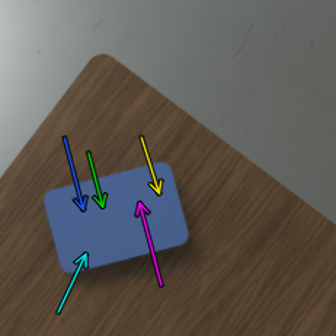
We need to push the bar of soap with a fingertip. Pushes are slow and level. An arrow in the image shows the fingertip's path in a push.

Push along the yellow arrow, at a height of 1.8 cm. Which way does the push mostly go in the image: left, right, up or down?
down

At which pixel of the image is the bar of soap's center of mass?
[114, 217]

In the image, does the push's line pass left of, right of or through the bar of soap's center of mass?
Right of it

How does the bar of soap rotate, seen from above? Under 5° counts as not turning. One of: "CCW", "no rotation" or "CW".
CW
